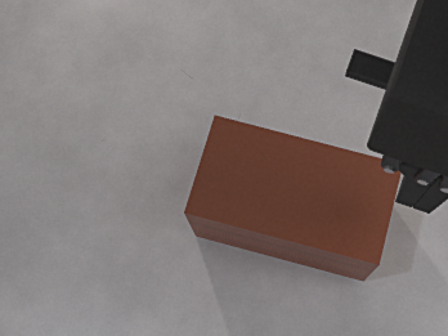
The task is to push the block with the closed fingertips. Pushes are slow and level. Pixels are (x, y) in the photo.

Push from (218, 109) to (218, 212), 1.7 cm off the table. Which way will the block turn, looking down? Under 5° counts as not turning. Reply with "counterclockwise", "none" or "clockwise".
counterclockwise
